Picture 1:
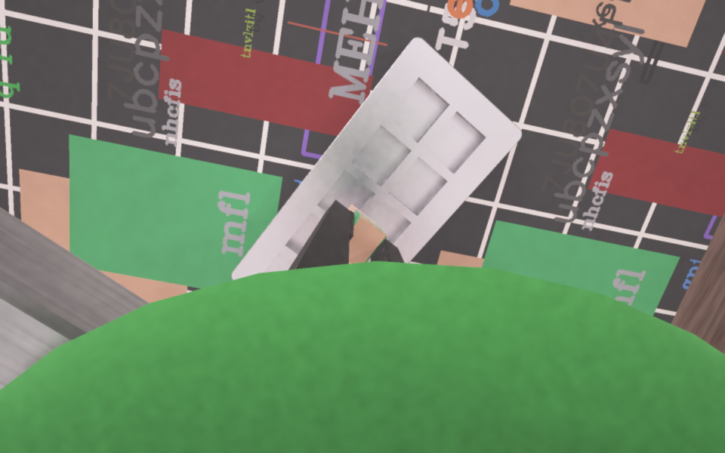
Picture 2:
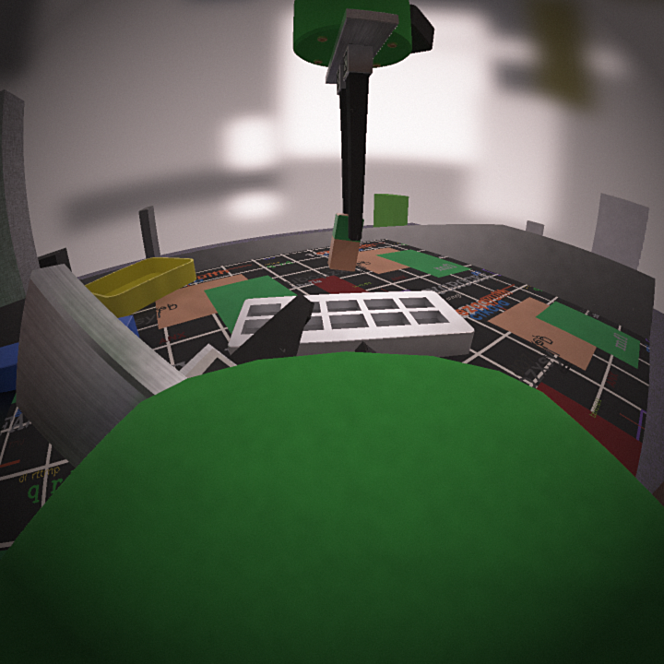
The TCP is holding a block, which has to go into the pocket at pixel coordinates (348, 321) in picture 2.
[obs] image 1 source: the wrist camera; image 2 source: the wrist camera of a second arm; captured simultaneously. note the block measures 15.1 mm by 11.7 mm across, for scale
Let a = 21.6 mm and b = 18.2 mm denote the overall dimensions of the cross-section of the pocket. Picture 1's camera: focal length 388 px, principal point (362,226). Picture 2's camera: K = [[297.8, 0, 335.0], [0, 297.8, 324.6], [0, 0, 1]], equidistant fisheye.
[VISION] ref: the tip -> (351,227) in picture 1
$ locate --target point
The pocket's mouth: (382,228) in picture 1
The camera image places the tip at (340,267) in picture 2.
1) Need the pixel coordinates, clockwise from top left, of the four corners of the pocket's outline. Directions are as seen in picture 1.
(382,199), (411,222), (382,255), (353,233)
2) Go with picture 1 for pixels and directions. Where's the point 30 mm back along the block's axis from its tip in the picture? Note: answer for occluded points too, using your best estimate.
(359,242)
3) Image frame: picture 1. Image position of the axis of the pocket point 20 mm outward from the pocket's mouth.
(385,241)
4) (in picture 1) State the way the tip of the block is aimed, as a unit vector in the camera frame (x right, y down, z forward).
[-0.11, -0.16, 0.98]
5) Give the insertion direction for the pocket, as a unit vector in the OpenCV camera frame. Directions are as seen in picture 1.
[-0.01, -0.28, 0.96]
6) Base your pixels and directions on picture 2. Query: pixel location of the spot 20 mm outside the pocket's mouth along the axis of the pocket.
(348,289)
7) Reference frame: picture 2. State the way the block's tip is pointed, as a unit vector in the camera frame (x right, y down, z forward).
[-0.16, 0.88, 0.45]
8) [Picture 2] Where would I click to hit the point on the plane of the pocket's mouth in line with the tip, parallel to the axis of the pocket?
(340,309)
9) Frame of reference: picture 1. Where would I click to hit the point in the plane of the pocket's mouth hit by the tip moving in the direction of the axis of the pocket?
(352,210)
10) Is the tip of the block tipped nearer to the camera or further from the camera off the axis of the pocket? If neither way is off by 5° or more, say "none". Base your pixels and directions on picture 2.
none
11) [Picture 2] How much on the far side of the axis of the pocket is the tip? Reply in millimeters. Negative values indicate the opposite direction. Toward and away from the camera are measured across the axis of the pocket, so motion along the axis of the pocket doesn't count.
+16
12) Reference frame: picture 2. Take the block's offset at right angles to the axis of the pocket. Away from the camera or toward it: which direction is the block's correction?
Toward the camera.
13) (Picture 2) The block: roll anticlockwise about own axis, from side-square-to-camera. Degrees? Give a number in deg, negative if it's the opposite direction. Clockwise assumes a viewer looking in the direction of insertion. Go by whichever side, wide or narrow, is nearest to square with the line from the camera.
+10.4
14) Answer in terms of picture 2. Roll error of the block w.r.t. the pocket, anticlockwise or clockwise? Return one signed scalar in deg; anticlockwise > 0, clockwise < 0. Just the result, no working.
0.0
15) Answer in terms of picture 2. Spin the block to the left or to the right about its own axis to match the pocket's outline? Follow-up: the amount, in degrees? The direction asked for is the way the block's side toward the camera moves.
0.0°
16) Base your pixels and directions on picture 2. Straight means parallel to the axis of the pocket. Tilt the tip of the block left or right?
Right
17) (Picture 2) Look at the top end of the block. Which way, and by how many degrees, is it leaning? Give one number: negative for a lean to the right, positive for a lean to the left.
-9.0°
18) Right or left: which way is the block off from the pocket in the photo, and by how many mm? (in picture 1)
Left, 14 mm
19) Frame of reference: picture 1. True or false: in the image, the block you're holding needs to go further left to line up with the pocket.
False
